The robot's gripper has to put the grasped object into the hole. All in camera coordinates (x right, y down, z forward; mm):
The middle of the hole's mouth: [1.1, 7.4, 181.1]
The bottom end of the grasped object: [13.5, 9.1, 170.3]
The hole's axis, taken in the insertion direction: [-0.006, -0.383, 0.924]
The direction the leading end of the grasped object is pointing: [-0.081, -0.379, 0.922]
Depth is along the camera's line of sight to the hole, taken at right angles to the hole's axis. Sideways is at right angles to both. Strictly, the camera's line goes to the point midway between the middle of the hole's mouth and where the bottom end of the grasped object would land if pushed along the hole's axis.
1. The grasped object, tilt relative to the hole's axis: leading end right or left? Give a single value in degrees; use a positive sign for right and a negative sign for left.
-4
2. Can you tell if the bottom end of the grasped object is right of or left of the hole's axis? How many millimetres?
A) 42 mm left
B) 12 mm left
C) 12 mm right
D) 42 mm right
C
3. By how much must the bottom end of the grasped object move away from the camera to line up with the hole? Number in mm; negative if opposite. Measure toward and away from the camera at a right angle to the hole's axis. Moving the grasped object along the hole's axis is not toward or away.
1
